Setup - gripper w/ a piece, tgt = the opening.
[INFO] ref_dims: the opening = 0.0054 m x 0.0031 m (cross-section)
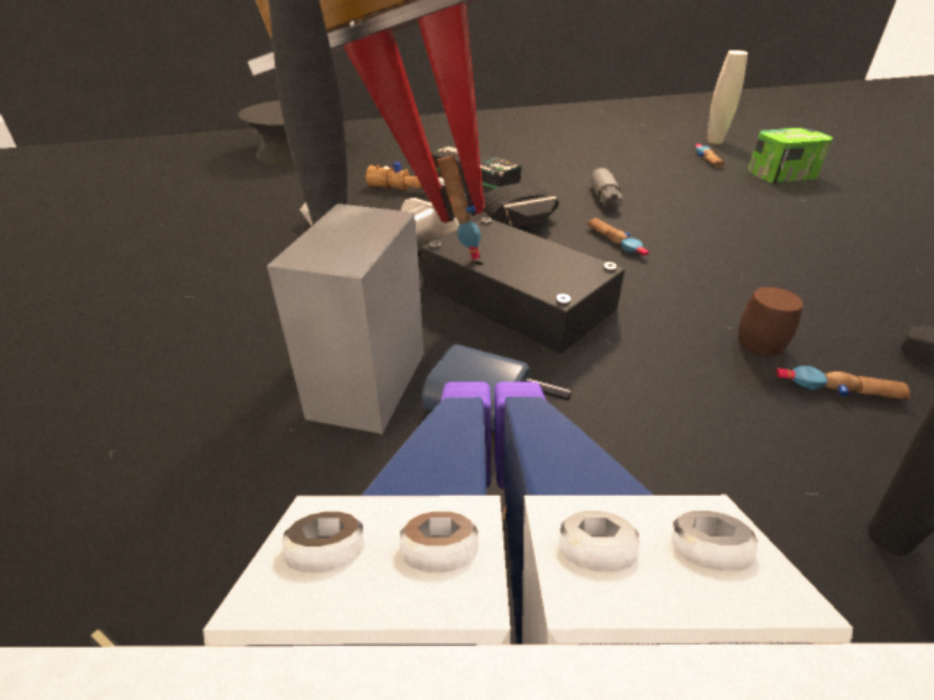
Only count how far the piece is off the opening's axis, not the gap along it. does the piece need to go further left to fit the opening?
no

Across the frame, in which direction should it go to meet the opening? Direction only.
right

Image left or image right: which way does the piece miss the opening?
Image left

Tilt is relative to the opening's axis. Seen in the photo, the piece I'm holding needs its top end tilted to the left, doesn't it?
No

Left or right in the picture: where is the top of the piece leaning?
Left

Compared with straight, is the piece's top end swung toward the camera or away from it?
The top end is swung away from the camera.

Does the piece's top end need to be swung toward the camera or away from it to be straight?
The top end needs to be swung toward the camera.

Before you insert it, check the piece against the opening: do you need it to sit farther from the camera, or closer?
Closer
